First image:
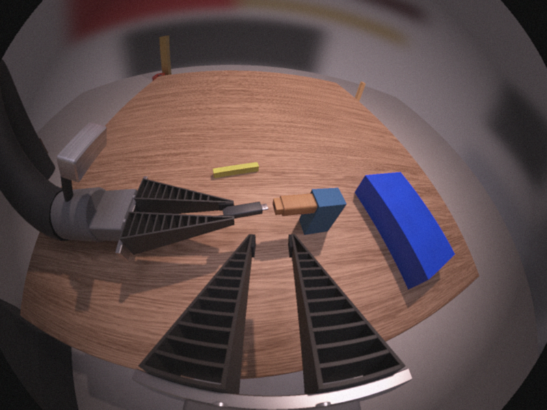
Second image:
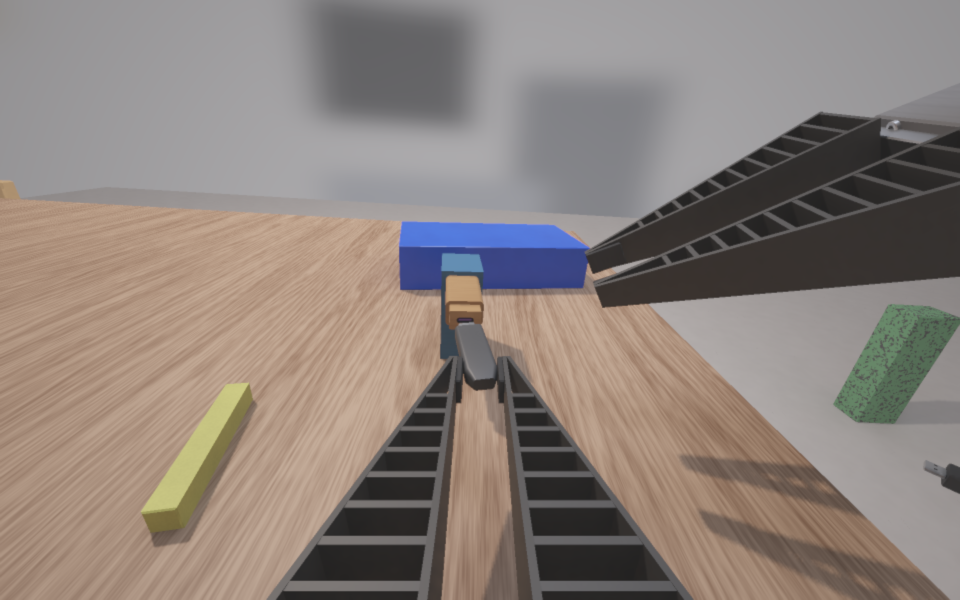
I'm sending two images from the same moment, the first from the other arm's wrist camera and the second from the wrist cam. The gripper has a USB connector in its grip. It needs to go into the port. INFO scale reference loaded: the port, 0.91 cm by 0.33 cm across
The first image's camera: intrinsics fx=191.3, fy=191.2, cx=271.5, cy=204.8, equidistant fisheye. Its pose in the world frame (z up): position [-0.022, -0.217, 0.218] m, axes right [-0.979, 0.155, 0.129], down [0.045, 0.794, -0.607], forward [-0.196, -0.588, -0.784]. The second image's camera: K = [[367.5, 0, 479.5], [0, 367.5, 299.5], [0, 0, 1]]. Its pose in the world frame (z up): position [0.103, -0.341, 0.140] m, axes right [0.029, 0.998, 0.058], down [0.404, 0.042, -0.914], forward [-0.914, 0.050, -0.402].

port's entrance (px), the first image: (274, 206)
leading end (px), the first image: (267, 206)
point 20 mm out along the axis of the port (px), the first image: (256, 208)
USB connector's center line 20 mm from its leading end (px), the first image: (249, 209)
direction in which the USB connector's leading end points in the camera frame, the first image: [0.95, -0.16, 0.28]
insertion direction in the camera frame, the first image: [0.97, -0.09, 0.23]
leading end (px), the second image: (466, 324)
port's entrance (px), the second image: (465, 320)
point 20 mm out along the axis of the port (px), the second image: (467, 340)
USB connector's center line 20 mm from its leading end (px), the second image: (472, 346)
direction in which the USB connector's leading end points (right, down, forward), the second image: [-0.17, -0.41, 0.90]
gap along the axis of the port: 8.2 mm
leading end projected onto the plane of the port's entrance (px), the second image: (465, 317)
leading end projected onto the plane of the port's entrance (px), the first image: (274, 205)
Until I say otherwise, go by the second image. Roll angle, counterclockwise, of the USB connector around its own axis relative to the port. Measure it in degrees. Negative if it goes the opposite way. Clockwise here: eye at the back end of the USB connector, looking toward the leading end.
3
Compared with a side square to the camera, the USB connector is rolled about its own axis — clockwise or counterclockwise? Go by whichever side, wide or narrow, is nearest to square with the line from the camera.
clockwise
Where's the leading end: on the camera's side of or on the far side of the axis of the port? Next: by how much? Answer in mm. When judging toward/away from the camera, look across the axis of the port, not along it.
1.7 mm to the camera's side
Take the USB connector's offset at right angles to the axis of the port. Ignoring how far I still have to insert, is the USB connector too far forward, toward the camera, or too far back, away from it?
It's too far forward.
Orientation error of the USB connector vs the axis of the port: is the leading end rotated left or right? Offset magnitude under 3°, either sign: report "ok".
left
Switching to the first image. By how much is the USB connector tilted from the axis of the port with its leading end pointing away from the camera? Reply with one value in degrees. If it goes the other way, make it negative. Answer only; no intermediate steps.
3
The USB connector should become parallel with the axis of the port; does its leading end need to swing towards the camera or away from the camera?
towards
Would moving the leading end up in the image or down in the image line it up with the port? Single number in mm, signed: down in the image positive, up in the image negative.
0.8
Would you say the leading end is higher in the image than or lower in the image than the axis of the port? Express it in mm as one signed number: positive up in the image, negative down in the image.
0.8
